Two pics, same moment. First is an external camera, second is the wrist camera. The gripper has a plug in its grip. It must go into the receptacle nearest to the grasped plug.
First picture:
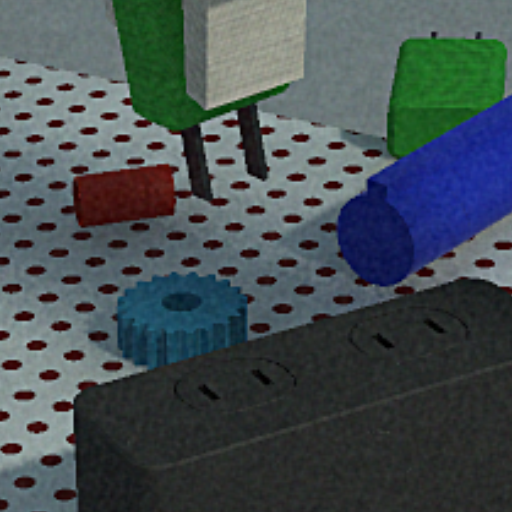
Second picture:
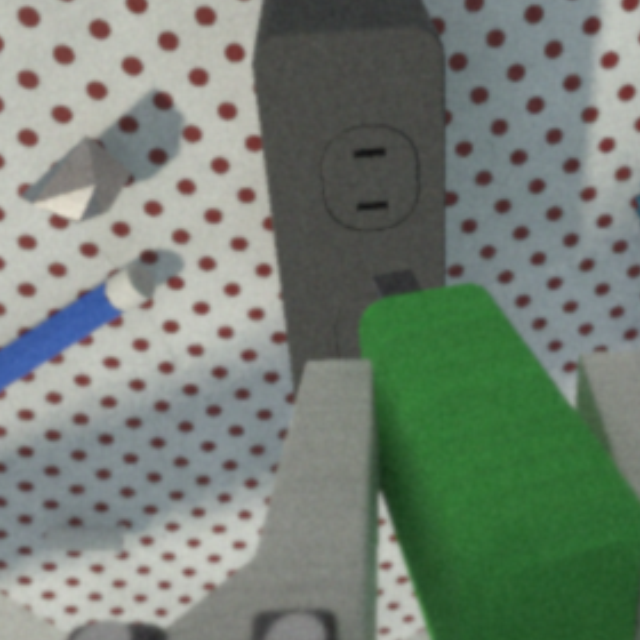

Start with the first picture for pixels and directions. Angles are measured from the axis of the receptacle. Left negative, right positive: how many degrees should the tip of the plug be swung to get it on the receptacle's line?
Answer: -9°
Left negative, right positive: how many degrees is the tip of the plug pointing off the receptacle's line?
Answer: 9°
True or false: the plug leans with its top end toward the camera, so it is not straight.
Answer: False
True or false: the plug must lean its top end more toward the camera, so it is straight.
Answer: True
